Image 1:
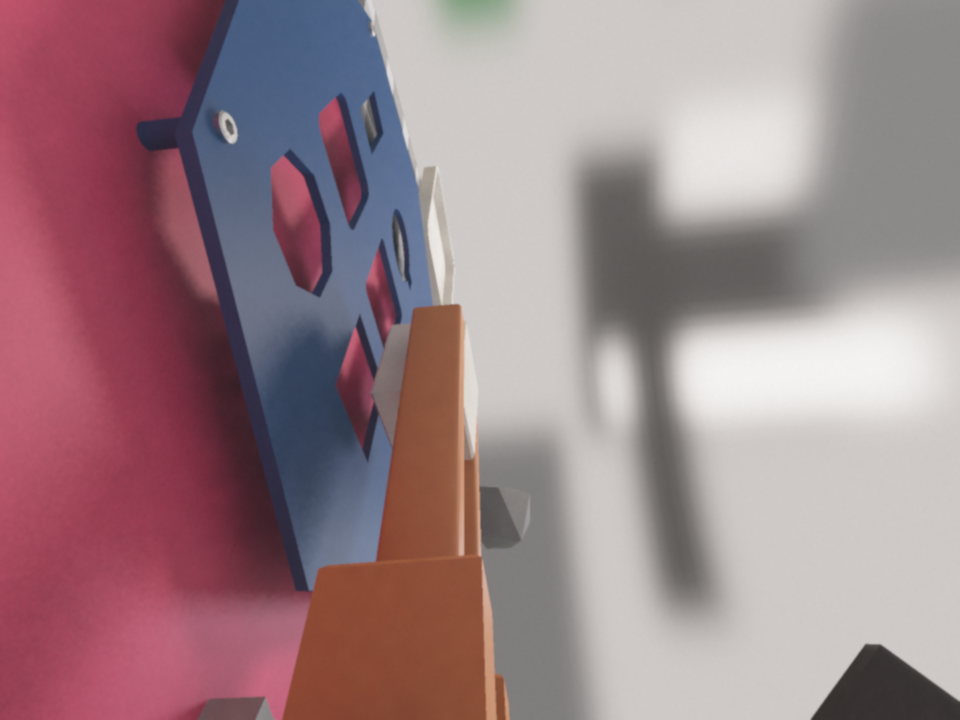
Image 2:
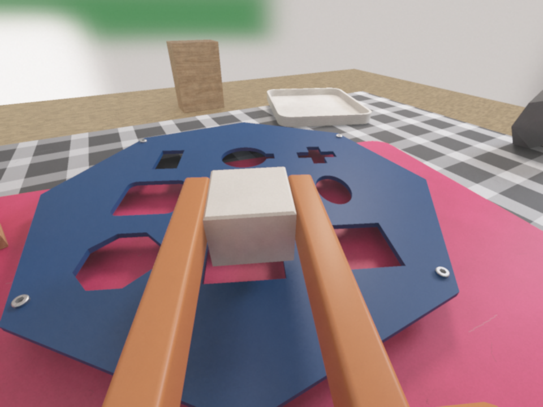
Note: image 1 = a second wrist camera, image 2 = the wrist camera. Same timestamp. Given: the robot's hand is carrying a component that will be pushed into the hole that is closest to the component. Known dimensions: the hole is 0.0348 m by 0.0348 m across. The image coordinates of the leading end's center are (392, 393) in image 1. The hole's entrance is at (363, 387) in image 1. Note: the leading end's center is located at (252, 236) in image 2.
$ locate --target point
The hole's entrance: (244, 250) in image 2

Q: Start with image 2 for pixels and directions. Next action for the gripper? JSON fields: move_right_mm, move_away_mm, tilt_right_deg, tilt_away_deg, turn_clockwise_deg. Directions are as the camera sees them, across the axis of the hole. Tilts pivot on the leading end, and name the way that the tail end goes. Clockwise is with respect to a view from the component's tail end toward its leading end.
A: {"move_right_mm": -4.0, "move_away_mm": -0.1, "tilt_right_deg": 1, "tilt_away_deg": 2, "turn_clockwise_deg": 0}
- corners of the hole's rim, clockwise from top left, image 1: (359, 313), (384, 388), (367, 463), (335, 385)
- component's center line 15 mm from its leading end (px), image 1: (437, 390)
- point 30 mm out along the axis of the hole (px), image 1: (454, 380)
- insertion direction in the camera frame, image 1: [-1.00, 0.08, 0.06]
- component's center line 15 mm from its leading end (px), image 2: (250, 210)
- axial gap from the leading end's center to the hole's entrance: 8.7 mm
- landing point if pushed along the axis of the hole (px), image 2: (253, 249)
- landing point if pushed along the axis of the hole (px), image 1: (367, 395)
